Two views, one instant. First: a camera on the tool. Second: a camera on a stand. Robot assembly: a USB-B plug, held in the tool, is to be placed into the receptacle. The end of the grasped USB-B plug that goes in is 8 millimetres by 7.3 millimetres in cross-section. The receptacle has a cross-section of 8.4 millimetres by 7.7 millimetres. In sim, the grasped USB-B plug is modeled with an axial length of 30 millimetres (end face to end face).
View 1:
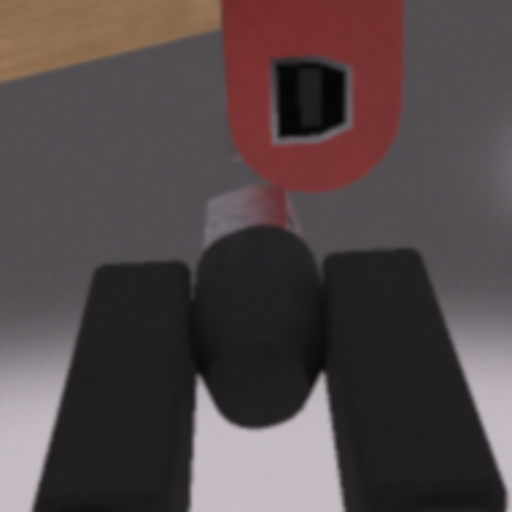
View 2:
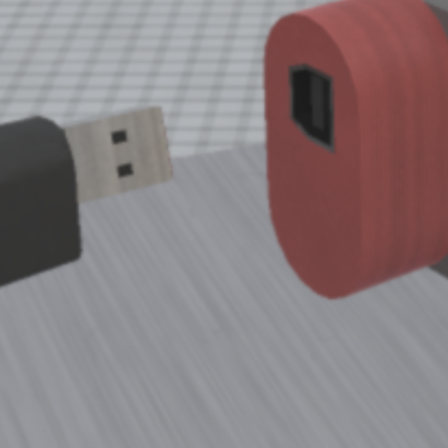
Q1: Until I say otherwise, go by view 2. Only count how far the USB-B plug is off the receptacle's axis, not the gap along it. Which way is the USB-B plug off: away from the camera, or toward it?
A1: toward
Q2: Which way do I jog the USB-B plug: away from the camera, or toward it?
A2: away
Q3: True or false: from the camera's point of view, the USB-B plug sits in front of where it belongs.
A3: True
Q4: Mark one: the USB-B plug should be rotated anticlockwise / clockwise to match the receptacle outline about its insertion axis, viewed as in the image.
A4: clockwise
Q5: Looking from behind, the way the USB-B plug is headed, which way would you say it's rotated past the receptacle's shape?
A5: Counterclockwise.
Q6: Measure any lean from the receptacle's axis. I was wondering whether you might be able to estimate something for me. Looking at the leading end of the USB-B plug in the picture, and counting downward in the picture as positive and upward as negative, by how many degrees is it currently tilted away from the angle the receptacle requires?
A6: +3°
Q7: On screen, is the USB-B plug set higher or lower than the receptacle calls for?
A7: higher
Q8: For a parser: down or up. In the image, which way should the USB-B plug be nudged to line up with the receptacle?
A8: down
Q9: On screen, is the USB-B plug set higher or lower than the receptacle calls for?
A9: higher
